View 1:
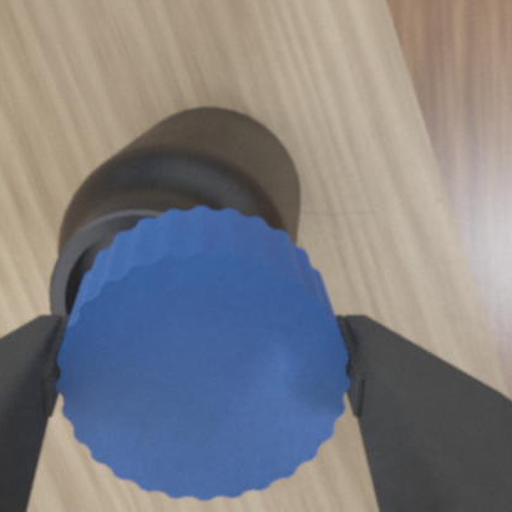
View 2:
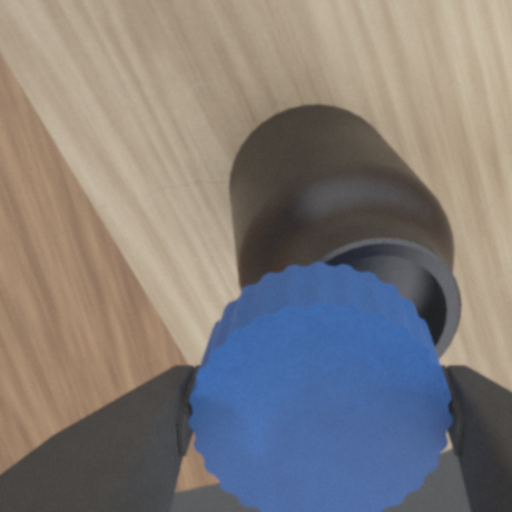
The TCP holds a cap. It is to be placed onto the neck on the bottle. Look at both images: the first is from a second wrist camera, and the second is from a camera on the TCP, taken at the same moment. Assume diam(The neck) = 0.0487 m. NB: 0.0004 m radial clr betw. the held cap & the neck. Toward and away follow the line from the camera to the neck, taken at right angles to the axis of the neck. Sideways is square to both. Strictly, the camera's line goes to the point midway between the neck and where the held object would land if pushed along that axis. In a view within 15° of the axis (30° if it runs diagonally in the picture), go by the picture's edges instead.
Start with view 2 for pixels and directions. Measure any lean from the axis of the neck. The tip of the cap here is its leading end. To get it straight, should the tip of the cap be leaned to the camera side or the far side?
Lean it 9° to the camera side.

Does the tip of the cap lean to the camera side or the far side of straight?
It leans to the far side, by 9°.

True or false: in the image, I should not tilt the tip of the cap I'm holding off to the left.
False
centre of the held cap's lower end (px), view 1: (202, 324)
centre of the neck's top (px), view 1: (144, 308)
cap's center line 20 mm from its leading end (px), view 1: (202, 382)
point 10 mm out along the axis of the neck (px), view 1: (133, 327)
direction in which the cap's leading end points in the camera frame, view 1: [0.00, -0.33, 0.94]
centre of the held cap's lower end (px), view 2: (320, 368)
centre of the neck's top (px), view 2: (373, 323)
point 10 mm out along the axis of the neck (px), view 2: (383, 346)
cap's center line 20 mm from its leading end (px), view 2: (320, 419)
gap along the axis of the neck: 12.1 mm
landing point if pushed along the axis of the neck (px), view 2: (312, 339)
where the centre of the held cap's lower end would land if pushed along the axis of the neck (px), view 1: (211, 301)

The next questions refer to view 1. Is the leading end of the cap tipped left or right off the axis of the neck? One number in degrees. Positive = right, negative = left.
-11

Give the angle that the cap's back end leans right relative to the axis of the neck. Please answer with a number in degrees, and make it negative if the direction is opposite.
11
